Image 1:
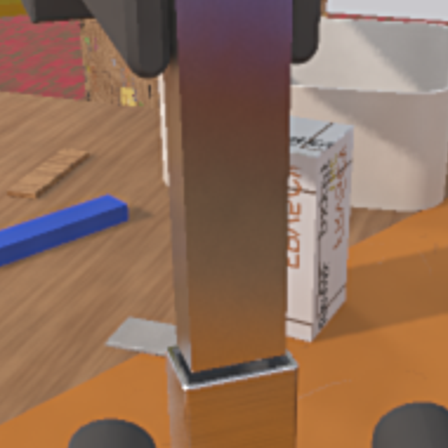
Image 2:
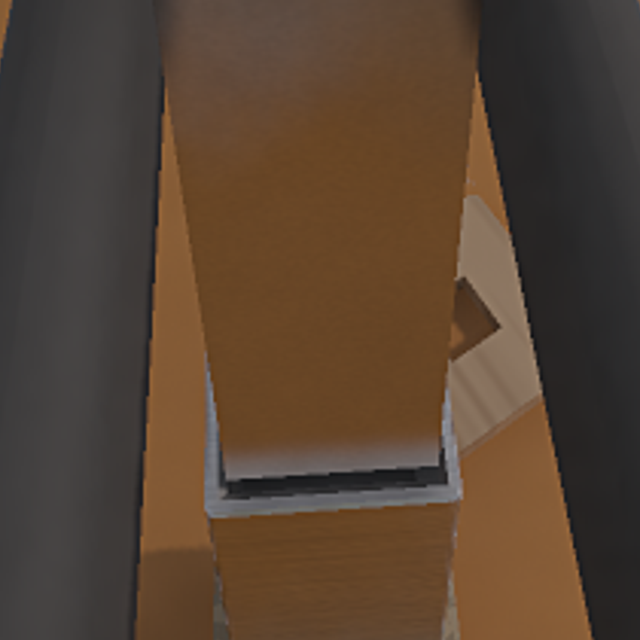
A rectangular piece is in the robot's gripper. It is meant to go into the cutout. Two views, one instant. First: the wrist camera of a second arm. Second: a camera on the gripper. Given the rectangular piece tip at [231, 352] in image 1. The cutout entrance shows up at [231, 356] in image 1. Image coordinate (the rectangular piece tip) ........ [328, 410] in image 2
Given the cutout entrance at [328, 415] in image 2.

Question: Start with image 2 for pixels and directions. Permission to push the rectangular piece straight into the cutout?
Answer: Yes. It's lined up and straight, so guide it straight in.
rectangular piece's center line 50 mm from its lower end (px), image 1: [227, 153]
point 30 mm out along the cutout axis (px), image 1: [229, 243]
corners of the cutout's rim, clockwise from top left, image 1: [176, 350], [267, 333], [286, 362], [191, 381]
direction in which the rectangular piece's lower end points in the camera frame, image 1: [0.00, 0.88, 0.48]
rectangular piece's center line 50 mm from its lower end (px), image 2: [320, 161]
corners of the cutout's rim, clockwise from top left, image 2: [226, 358], [422, 345], [438, 475], [226, 490]
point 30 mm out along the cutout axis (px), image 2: [324, 281]
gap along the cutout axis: 1.1 mm
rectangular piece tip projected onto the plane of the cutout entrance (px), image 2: [328, 414]
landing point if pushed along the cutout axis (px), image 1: [231, 356]
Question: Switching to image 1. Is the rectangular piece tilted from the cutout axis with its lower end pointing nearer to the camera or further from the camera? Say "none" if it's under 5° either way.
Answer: none
